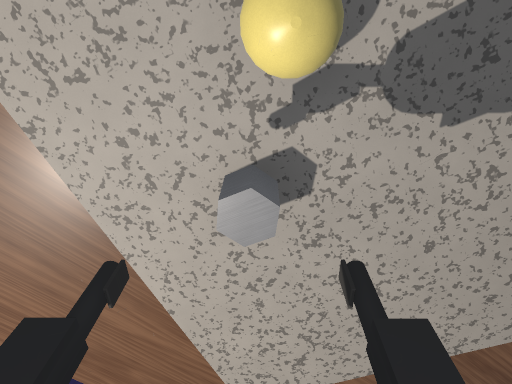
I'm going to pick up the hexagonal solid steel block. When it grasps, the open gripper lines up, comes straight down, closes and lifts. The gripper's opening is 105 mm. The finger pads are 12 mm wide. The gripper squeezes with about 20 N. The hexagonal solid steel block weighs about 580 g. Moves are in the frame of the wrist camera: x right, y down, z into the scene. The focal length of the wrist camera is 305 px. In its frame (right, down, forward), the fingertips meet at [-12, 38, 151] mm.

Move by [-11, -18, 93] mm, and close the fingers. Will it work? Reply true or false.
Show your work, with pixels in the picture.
Open fingertips: [162, 216] and [293, 216]
Their height above the table: 26 mm
Way in: clear.
The fingers overlap it by 17 mm from their tips.
Width at the pads: 45 mm
Once gripped, the pads press on it about 5° from head-on.
Weight: about 580 g
Center of mass: [248, 204], 9 mm horizontally from the middle of where it's gripped
The pads can hold that.
Answer: true

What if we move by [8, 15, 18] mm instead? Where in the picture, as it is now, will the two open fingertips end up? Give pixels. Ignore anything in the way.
[155, 288] and [344, 288]

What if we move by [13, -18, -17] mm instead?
[141, 238] and [380, 237]

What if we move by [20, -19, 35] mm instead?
[183, 223] and [355, 222]

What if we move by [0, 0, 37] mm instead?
[152, 253] and [322, 253]

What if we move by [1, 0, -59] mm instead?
[48, 316] and [395, 317]

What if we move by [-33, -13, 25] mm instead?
[87, 235] and [269, 234]

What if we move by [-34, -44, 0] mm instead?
[60, 179] and [271, 177]

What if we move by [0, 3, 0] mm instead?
[127, 274] and [339, 274]
